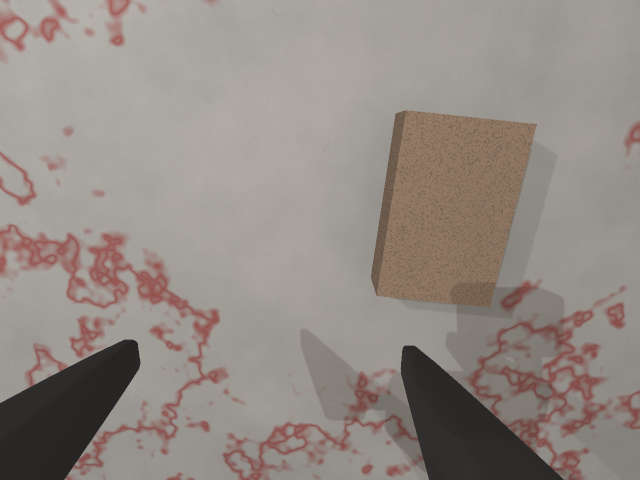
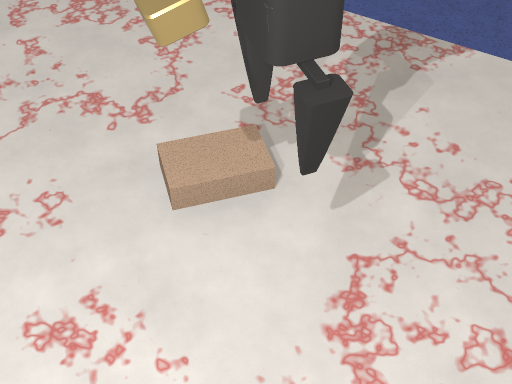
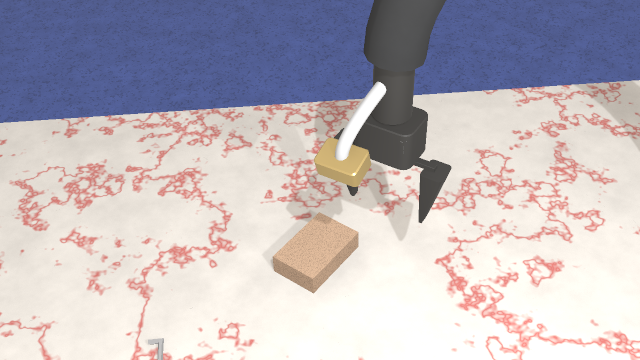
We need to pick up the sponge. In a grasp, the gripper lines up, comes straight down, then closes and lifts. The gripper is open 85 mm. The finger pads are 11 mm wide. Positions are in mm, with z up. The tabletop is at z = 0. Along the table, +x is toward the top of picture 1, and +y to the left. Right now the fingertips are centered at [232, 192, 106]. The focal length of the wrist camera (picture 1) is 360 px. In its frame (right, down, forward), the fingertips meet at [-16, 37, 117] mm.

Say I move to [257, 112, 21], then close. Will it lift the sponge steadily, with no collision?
Yes.

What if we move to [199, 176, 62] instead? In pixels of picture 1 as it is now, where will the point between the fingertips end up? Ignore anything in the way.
[320, 363]

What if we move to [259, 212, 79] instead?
[224, 249]

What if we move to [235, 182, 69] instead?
[305, 297]

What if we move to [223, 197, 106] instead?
[256, 378]

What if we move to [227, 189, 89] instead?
[284, 341]

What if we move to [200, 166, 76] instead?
[344, 381]

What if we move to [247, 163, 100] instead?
[359, 305]

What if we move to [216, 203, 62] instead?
[262, 328]
